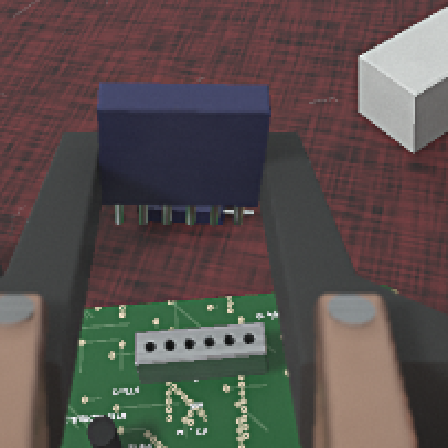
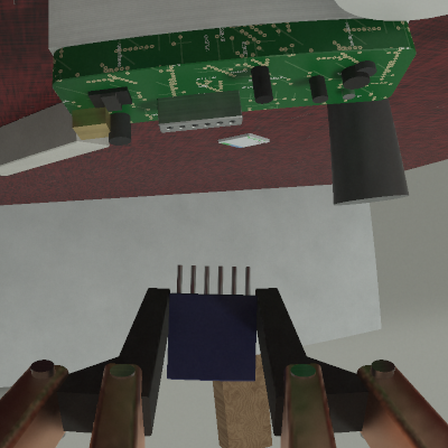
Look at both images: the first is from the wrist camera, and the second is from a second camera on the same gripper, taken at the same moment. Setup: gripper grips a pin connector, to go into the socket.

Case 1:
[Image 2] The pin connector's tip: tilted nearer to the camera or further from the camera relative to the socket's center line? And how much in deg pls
0 degrees
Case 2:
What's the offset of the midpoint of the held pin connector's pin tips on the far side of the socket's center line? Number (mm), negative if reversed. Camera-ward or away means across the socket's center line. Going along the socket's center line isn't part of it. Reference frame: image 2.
0.0
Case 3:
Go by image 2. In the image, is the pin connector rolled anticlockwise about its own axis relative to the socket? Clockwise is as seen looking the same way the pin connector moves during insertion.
no
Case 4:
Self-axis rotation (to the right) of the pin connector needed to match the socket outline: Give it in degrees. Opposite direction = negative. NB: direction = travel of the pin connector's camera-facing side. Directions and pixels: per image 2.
-2
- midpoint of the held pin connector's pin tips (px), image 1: (178, 221)
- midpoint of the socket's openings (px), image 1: (199, 342)
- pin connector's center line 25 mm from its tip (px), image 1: (183, 117)
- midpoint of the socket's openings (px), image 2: (201, 125)
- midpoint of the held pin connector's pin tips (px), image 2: (214, 266)
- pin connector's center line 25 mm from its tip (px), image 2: (211, 363)
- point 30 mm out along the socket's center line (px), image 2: (210, 230)
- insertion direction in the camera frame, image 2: [-0.09, -0.95, 0.28]
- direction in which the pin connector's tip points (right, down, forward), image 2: [0.03, -0.96, 0.28]
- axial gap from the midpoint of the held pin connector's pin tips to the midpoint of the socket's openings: 39.6 mm
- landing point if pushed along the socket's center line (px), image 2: (201, 125)
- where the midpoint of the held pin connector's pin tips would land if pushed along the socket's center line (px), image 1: (199, 342)
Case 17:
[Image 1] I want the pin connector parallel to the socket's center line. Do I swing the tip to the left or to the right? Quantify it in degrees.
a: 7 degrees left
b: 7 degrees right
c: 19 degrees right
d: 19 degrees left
b
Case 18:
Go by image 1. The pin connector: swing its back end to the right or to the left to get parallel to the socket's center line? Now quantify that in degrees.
left, 7 degrees
